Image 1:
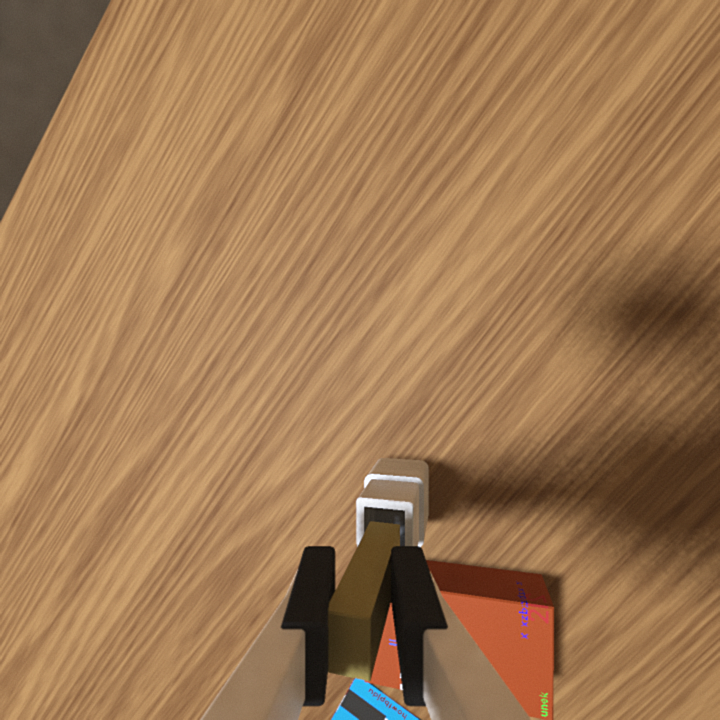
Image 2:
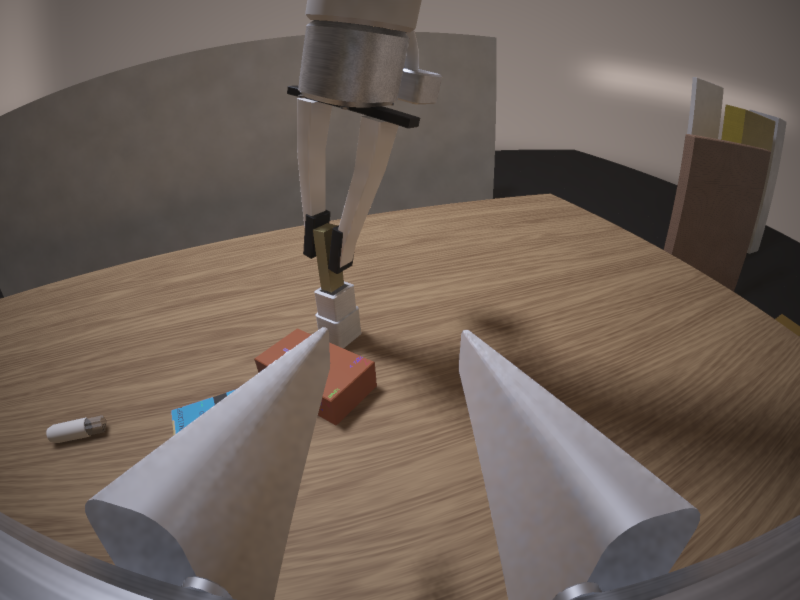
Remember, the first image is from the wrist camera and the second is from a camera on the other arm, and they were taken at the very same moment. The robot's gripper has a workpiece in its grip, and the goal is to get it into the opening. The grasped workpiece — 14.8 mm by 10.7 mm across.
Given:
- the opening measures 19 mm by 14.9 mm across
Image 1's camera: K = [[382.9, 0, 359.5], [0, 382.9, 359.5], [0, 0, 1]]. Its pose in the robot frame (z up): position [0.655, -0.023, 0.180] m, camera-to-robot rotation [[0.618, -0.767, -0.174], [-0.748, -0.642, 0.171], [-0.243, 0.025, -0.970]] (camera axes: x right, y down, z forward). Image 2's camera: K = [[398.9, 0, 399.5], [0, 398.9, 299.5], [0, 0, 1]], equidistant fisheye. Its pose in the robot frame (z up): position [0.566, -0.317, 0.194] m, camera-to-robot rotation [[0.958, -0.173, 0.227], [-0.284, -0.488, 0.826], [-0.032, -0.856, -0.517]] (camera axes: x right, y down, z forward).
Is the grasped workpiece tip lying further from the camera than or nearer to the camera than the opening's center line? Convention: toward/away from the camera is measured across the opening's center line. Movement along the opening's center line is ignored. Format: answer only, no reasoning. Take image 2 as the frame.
nearer
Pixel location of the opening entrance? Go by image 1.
(384,534)
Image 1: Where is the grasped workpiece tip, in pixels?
(385,543)
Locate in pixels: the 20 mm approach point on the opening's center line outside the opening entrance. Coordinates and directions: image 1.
(372,564)
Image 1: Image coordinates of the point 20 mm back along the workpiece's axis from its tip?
(373,575)
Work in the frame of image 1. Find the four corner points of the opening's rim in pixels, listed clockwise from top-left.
(364,506), (405,510), (405,563), (364,558)
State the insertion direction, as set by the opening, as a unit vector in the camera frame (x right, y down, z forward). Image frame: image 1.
[0.24, -0.02, 0.97]
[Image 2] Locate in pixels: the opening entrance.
(334,288)
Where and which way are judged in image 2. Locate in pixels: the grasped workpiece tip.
(332,286)
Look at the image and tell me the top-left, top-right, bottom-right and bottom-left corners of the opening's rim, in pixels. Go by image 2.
(318,290), (335,280), (349,285), (333,295)
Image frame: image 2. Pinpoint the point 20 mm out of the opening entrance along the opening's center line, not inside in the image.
(331,264)
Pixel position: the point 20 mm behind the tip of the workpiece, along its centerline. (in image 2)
(329,263)
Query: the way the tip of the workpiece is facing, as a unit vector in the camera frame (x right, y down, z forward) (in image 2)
[0.03, 0.86, 0.52]
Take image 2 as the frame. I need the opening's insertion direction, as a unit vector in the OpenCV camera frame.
[0.03, 0.86, 0.52]
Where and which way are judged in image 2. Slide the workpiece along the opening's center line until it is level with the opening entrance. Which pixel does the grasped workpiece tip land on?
(333,289)
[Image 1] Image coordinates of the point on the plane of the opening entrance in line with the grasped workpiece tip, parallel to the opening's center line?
(386,540)
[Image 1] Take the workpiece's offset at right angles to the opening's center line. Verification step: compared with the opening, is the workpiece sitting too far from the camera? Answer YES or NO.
YES
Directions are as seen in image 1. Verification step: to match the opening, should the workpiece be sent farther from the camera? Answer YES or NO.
NO
